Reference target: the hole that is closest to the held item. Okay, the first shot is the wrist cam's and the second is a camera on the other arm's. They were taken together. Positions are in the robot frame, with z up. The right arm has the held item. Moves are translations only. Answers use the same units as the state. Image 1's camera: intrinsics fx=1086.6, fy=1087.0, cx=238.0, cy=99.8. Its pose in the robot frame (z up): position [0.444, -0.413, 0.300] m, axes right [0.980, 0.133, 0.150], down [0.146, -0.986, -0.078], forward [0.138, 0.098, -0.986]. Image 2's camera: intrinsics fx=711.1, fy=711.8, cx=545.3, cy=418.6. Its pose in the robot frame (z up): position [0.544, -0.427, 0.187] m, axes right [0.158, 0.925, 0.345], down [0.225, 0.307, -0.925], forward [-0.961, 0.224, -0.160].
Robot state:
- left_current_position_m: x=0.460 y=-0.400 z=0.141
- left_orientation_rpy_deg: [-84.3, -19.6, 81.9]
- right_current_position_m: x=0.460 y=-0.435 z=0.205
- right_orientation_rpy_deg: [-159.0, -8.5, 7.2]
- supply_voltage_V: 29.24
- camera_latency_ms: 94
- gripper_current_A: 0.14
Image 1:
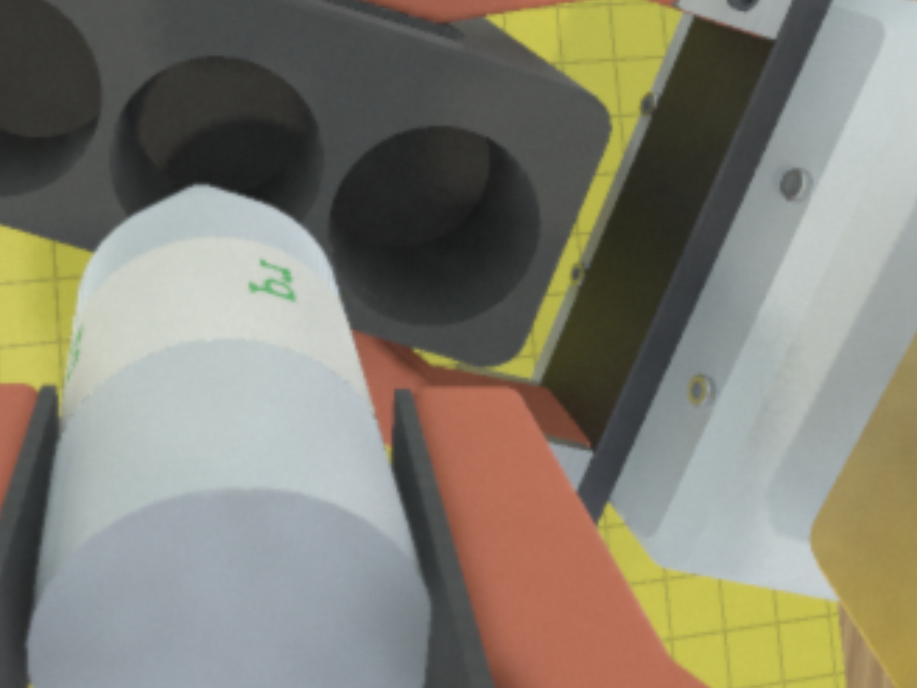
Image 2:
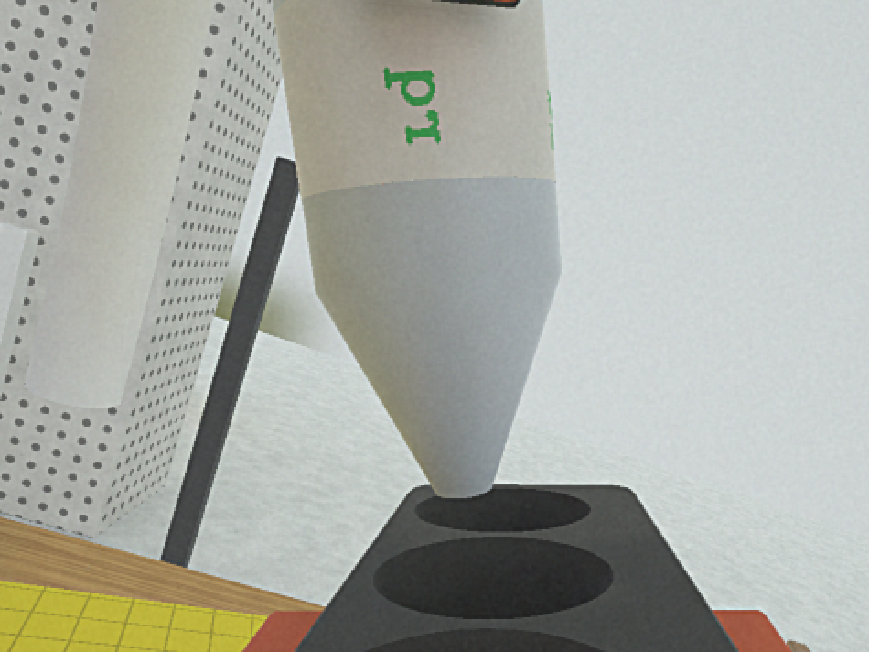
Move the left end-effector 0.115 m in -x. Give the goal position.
x=0.345 y=-0.400 z=0.141
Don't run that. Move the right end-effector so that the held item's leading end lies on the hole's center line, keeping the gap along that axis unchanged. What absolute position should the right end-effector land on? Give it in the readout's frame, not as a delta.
x=0.461 y=-0.432 z=0.206
